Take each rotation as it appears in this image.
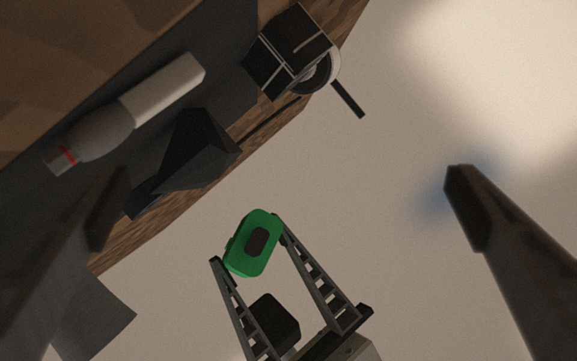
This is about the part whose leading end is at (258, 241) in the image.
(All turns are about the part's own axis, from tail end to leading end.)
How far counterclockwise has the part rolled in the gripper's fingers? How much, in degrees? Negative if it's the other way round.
26
